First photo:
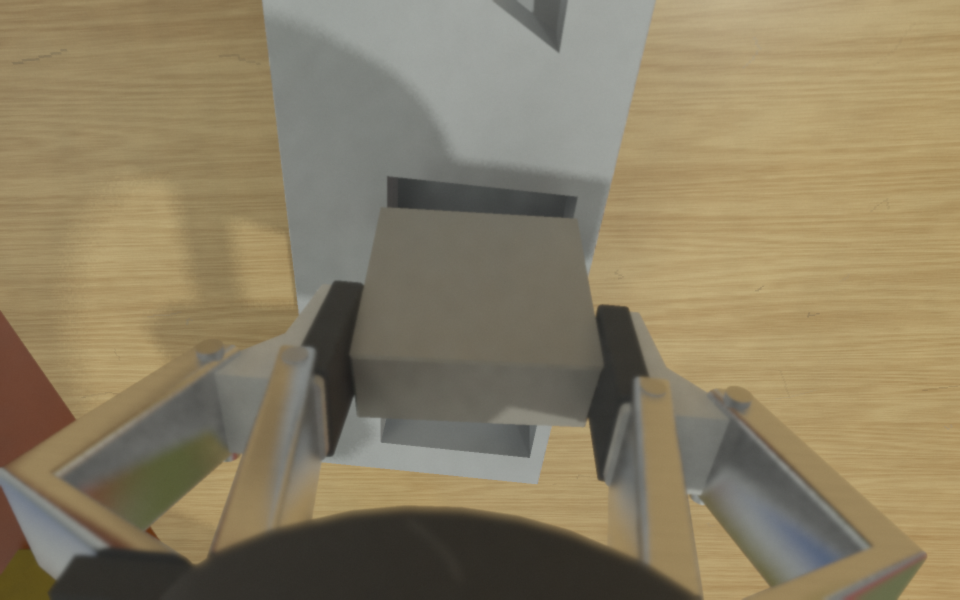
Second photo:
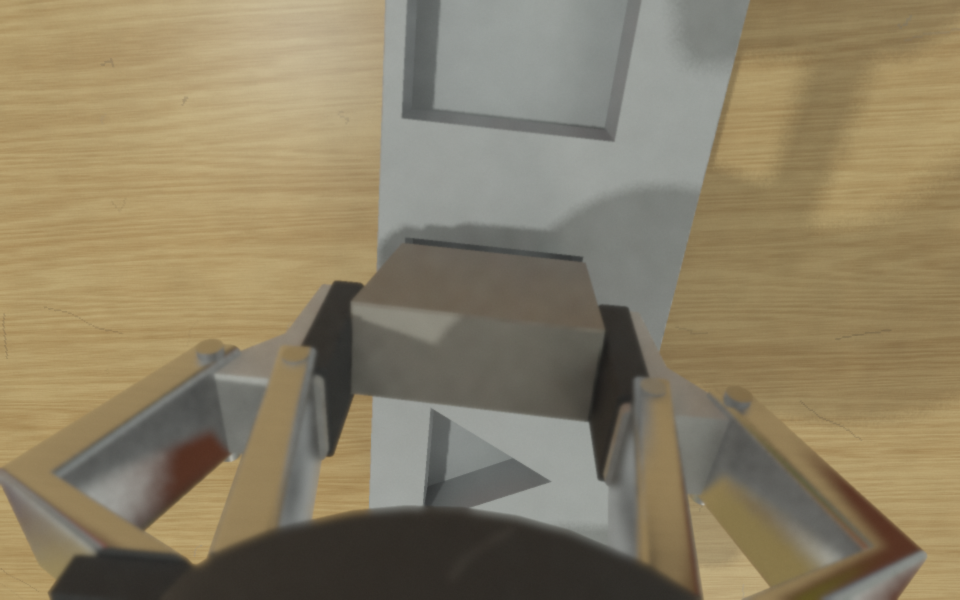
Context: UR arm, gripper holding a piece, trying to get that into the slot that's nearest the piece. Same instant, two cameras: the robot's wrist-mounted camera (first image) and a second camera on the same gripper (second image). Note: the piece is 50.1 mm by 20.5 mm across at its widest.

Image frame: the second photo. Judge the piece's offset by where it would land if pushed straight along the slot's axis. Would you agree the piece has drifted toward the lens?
Yes

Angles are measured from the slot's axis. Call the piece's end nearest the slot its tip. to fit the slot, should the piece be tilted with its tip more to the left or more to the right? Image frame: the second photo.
left

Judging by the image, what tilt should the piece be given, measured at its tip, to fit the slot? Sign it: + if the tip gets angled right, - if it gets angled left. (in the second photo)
-3°

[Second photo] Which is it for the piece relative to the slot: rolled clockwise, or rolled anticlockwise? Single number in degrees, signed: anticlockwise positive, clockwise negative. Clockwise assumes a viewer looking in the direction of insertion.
1

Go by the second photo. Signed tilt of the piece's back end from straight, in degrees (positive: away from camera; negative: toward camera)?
-6°

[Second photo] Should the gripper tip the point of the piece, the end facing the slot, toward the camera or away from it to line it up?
Toward the camera
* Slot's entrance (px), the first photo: (479, 221)
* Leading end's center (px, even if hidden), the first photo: (477, 243)
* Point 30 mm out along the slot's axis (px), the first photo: (471, 285)
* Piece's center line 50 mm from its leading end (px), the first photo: (474, 392)
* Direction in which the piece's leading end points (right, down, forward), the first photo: [0.01, -0.69, 0.72]
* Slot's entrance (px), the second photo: (490, 281)
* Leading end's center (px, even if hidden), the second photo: (489, 287)
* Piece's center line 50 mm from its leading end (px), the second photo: (472, 362)
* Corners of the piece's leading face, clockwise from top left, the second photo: (404, 244), (582, 263), (573, 329), (401, 310)
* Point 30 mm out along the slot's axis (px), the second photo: (487, 328)
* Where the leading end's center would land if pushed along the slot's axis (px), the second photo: (490, 275)
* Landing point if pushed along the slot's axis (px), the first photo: (479, 226)
